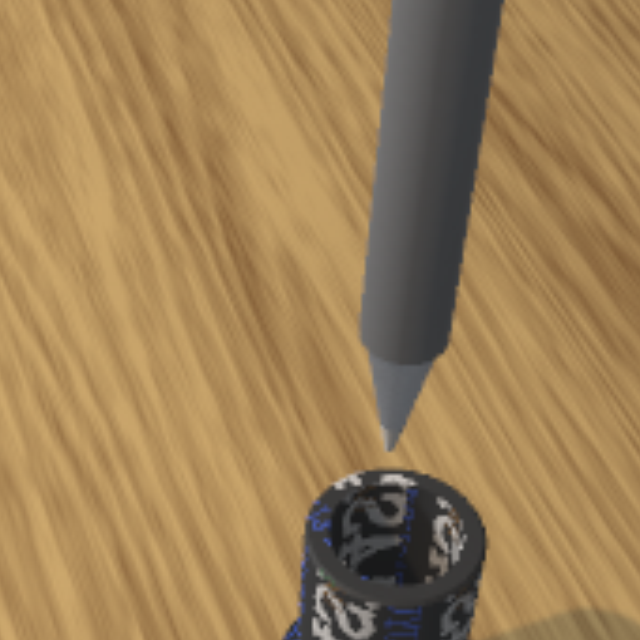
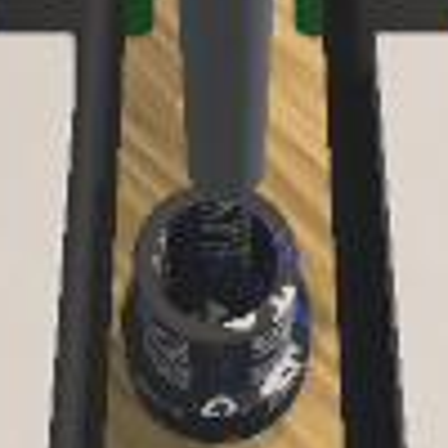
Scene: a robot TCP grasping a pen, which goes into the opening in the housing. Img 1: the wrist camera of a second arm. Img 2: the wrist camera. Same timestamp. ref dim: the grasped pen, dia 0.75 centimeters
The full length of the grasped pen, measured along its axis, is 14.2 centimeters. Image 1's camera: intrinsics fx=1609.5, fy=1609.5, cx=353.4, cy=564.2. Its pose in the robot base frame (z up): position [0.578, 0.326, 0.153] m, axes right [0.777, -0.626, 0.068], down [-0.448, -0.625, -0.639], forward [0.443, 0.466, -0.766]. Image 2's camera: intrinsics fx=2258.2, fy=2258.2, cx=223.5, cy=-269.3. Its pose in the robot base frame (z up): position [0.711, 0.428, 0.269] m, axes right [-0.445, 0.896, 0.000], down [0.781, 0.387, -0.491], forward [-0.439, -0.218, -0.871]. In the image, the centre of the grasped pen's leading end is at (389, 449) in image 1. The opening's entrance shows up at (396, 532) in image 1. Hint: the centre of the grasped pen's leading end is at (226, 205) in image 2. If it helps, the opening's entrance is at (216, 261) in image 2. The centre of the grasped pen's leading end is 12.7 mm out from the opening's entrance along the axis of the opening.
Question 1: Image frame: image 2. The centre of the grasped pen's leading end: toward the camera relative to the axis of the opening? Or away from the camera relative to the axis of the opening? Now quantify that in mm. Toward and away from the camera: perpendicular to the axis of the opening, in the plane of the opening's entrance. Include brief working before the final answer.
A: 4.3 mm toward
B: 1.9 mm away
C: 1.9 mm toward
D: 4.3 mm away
Image 2: bottom at (226, 205), opening at (216, 261)
Image 1: bottom at (389, 449), opening at (396, 532)
Let g be the gap along the axis, d the offset away from image 2's camera, and s the offset to the right in image 2
s ≈ 1.1 mm
In image 2 it looks 5.4 mm out along the axis: 0.28 g + 0.96 d - 0.01 s = 5.4
In image 1 it looks 7.2 mm out along the axis: 0.66 g - 0.72 d + 0.23 s = 7.2
Solving: g = 12.6 mm, d = 1.9 mm
Answer: B
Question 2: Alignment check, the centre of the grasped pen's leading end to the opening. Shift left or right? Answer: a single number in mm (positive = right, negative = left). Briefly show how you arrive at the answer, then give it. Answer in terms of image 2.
Bottom at (226, 205), opening at (216, 261)
Gap along the axis ≈ 12.7 mm
Pushed straight in, it lands at (226, 243)
Its miss has a component of 10.3 px right
Scale that way ≈ 9.58 px/mm
Offset = 10.3 / 9.58 = 1.1 mm
Answer: -1.1
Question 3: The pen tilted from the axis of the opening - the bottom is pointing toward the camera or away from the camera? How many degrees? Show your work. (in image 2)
If it were straight, the pen would be seen about 18° from end-on
It's seen about 17° from end-on
Its back end leans 18 - 17 = 1° toward the camera, so its bottom points away from the camera
Answer: Away, 1 deg
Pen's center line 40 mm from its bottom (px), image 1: (441, 47)
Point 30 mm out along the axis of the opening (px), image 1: (429, 290)
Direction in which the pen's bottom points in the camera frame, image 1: [-0.08, 0.65, 0.76]
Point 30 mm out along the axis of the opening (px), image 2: (215, 168)
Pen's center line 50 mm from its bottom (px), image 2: (225, 21)
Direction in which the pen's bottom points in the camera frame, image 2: [0.00, 0.48, 0.88]
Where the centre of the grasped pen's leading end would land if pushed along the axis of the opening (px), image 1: (377, 542)
